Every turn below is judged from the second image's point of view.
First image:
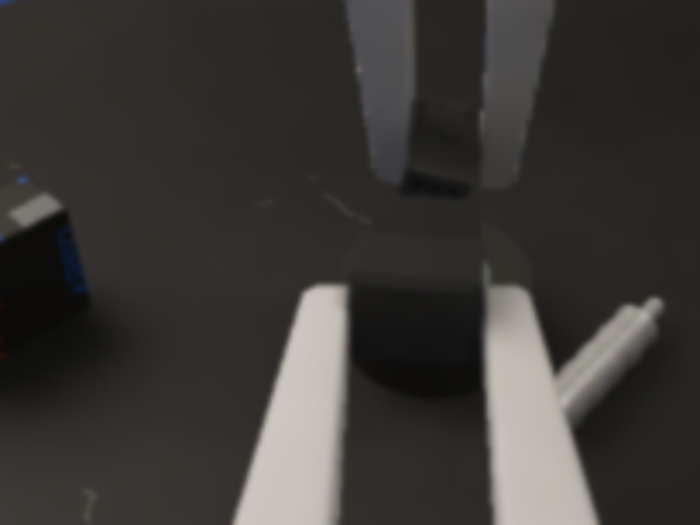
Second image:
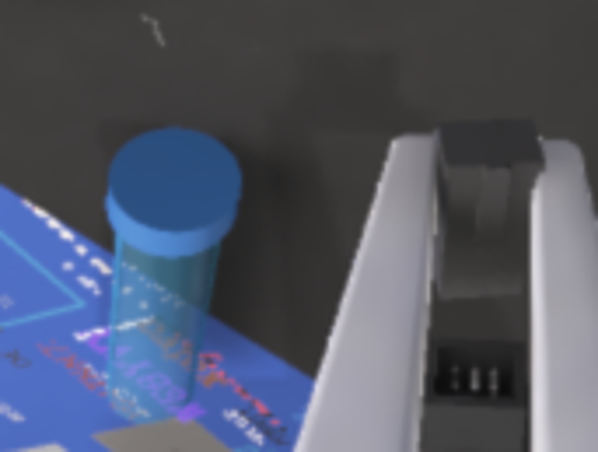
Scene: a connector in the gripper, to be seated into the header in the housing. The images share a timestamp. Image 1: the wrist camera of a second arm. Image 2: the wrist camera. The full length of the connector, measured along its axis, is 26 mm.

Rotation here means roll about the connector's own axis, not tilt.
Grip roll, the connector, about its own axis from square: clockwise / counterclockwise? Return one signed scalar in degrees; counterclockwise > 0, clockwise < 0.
11
